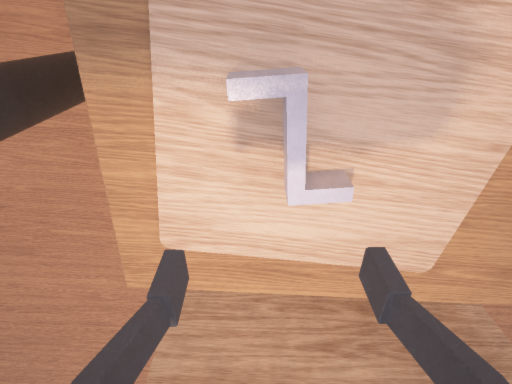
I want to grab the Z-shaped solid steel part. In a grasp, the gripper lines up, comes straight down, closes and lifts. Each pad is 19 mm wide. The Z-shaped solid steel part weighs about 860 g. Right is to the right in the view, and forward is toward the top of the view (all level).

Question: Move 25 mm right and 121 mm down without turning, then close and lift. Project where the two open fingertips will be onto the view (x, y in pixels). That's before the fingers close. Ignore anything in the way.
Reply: (242, 164) and (344, 162)

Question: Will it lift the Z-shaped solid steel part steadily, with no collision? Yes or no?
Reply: Yes
